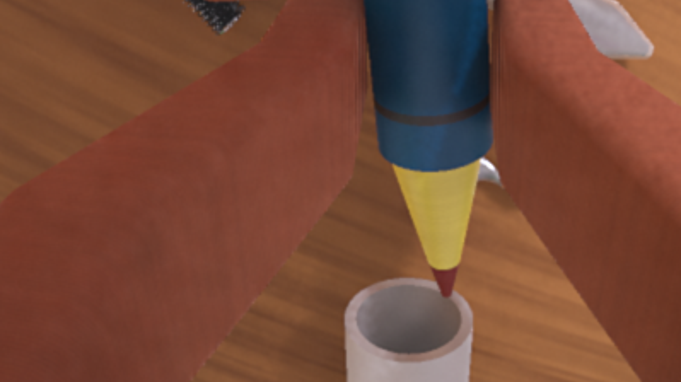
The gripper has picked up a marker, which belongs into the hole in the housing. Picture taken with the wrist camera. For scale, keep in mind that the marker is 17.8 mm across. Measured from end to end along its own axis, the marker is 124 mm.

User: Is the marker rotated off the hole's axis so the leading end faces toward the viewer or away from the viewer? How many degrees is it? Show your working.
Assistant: If it were straight, the marker would be seen about 49° from end-on
It's seen about 49° from end-on
Its tail end leans 49 - 49 = 0°
Final answer: 0 deg
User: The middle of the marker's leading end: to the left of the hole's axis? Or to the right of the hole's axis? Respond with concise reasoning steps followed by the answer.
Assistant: Leading end at (446, 294), hole at (408, 318)
Gap along the axis ≈ 5.7 mm
Pushed straight in, it lands at (445, 317)
Its miss has a component of 36.6 px to the right
Scale that way ≈ 5.66 px/mm
Offset = 36.6 / 5.66 = 6.5 mm
Final answer: right
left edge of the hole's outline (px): (356, 315)
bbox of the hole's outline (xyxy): [356, 285, 461, 353]
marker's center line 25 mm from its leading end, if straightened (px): (452, 176)
